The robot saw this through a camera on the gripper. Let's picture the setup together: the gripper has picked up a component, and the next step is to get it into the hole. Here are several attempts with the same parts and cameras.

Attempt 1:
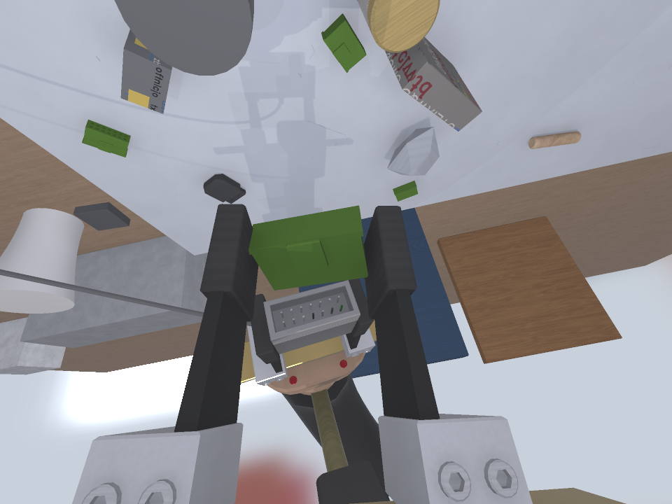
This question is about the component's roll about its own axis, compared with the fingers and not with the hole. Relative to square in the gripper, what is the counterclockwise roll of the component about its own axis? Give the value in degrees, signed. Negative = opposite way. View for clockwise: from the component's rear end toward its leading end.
-1.9
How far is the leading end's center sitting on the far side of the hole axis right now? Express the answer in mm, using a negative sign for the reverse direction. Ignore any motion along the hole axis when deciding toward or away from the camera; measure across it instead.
5.0
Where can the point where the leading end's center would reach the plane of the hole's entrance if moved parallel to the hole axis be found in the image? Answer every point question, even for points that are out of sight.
(319, 296)

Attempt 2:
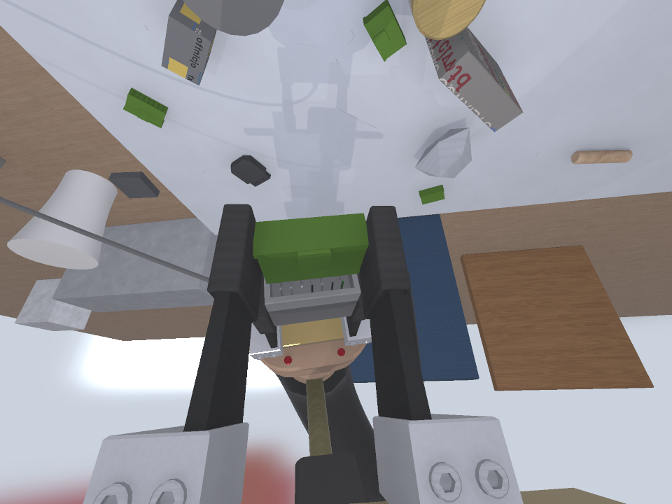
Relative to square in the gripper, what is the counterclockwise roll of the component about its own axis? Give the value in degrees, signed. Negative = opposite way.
6.5
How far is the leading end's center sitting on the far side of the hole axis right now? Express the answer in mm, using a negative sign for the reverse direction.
-0.2
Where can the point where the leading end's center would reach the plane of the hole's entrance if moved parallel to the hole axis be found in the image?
(311, 279)

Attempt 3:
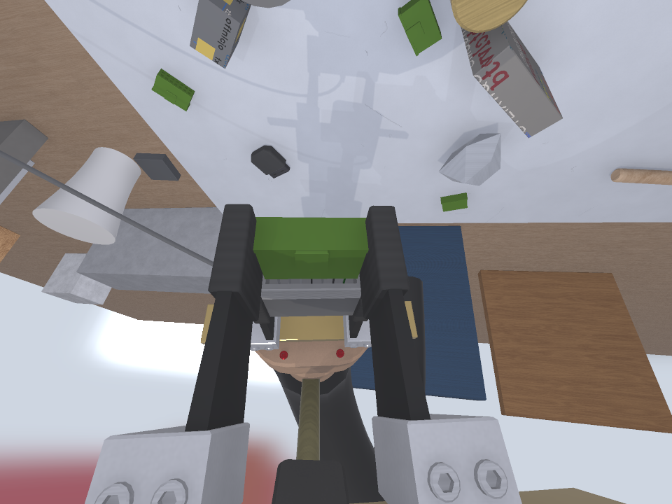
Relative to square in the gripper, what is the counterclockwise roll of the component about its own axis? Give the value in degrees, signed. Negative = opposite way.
0.0
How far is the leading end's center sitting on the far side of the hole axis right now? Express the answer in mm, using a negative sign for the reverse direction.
0.0
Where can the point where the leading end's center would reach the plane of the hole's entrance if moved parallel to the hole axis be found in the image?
(311, 269)
